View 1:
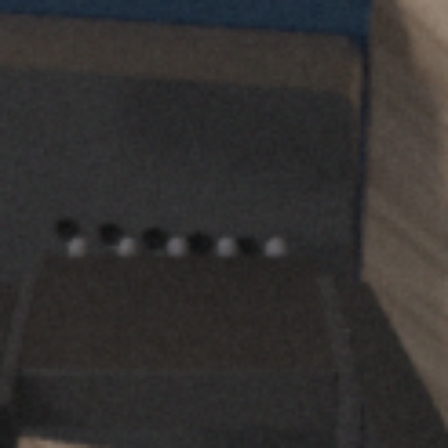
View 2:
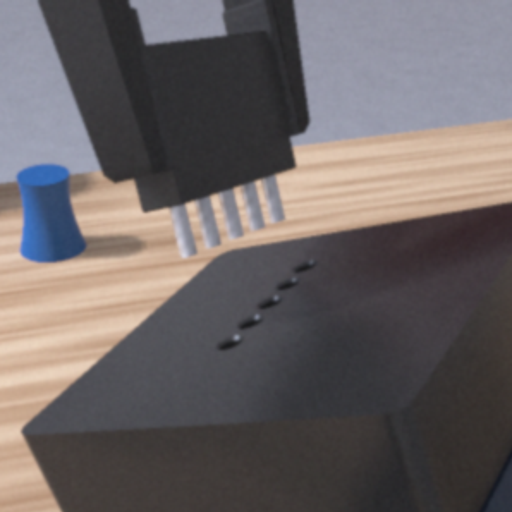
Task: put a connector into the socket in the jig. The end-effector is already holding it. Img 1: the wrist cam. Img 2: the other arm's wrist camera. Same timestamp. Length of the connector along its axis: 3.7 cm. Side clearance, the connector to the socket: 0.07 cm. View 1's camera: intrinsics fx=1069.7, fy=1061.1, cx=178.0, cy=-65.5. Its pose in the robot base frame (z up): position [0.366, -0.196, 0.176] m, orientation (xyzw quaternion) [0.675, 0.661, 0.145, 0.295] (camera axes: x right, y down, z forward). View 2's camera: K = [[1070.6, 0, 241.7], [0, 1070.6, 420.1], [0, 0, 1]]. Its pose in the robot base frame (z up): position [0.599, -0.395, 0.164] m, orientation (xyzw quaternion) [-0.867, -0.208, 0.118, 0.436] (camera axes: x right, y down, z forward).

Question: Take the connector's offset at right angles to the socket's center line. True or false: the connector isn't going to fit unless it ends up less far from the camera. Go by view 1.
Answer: False
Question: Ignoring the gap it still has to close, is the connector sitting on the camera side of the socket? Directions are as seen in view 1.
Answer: Yes
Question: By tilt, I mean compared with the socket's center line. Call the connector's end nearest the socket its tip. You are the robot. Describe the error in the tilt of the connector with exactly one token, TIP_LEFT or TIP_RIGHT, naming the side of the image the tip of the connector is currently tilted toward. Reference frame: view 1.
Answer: TIP_LEFT
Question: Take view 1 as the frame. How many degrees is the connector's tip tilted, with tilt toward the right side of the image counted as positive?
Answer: -11°
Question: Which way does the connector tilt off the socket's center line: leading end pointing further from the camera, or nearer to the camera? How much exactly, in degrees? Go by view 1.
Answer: 5 degrees further
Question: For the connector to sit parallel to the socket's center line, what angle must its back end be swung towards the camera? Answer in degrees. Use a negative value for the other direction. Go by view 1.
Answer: -5
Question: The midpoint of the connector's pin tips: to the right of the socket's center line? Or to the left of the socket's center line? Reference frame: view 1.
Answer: right
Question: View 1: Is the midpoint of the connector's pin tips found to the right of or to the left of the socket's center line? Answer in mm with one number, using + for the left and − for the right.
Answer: -4.0
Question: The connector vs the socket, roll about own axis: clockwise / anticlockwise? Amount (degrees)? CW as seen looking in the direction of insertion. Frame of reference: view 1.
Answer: 0 degrees
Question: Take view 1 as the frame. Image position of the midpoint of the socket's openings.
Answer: (155,241)
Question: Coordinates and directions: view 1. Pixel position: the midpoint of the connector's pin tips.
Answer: (178,246)
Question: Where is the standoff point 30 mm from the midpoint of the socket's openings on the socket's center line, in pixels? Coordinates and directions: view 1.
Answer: (108,347)
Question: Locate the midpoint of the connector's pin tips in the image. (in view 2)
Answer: (236,237)
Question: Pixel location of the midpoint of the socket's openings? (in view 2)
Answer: (269,302)
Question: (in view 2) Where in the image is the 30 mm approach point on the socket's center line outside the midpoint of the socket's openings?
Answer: (214,153)
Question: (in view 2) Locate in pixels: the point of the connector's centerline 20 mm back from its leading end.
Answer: (211,134)
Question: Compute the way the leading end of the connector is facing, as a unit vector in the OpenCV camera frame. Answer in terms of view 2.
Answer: [0.24, 0.94, 0.25]
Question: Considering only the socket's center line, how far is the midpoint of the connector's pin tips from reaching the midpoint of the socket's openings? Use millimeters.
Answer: 11.6 mm
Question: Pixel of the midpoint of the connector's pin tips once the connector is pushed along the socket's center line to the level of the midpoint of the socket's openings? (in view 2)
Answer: (256,291)
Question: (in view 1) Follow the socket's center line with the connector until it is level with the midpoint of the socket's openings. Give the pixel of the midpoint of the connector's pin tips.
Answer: (192,210)
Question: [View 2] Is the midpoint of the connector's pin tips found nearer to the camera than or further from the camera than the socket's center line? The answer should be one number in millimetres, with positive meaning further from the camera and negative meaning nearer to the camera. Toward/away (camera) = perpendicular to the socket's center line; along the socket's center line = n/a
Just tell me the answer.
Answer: +9.5
